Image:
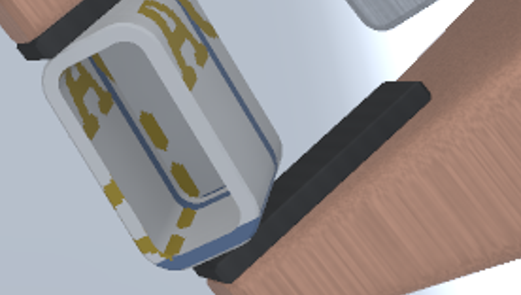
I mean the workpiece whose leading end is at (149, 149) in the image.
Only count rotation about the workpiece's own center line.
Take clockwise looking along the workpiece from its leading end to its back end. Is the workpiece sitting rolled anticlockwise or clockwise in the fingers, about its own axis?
clockwise
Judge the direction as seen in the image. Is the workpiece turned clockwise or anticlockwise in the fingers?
clockwise
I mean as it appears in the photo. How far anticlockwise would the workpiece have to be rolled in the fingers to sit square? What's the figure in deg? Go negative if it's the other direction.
+7
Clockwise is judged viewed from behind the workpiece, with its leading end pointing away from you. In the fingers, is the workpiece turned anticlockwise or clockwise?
anticlockwise
